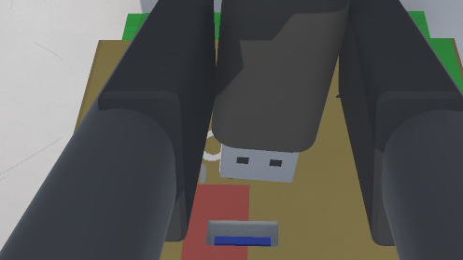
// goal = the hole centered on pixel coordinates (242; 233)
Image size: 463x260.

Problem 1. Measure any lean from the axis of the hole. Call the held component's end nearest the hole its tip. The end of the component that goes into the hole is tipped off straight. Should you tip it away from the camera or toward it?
toward
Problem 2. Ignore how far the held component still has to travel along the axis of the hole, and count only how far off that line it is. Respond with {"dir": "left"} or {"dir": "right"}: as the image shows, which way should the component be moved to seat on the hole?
{"dir": "left"}
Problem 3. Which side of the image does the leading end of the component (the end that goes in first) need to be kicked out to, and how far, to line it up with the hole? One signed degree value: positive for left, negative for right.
-7°
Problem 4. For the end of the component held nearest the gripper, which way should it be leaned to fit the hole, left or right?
left
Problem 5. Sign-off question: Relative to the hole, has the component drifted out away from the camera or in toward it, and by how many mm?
Out away from the camera, 6 mm
